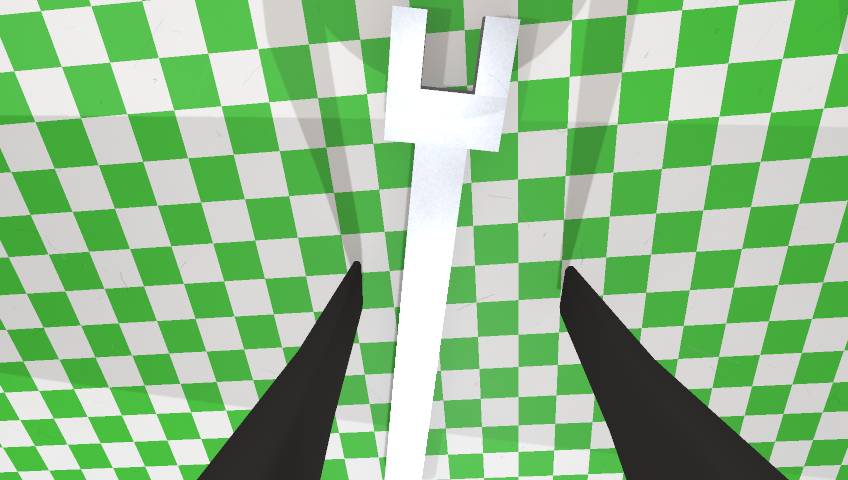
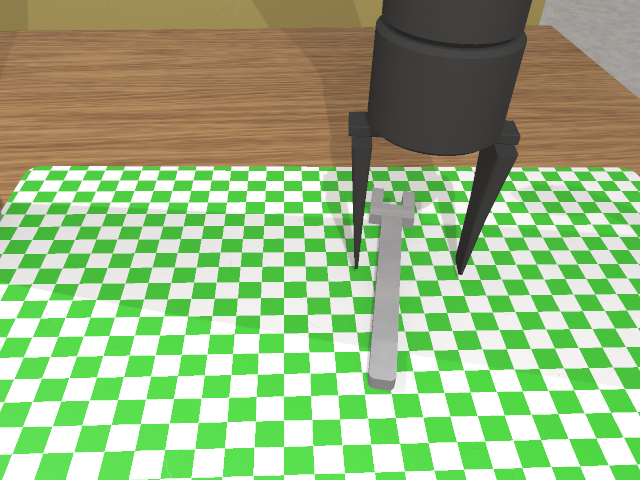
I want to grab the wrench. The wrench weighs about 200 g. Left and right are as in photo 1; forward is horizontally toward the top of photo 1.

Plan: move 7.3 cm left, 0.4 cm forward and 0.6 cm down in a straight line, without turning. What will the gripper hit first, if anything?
The wrench
